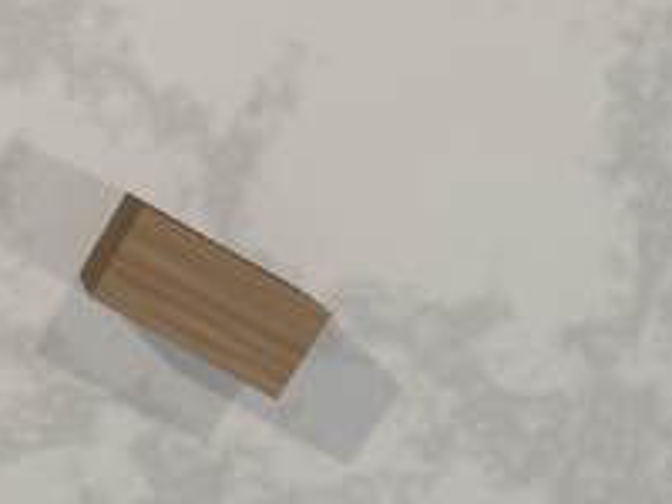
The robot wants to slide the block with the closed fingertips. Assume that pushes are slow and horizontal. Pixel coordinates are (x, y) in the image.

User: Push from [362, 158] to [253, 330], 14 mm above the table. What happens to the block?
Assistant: It slides, and turns clockwise by about 45° (seen from above).
